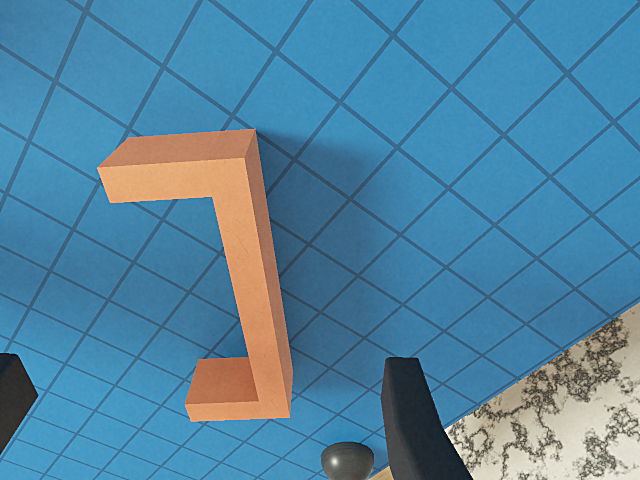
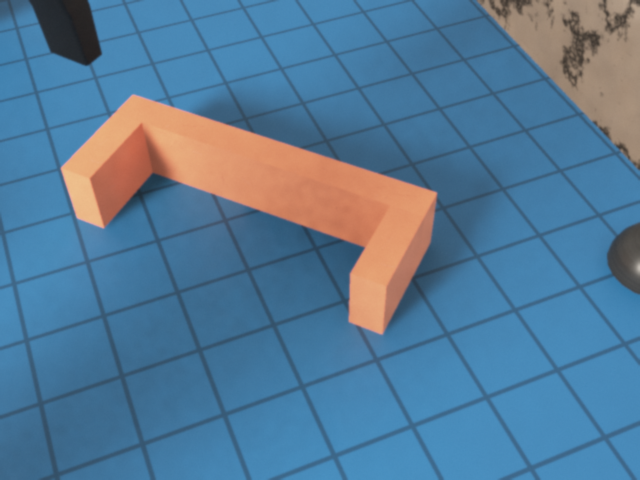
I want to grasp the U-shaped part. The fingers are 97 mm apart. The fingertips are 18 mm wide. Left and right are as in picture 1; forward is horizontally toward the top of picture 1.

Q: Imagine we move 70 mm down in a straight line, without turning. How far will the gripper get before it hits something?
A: All the way
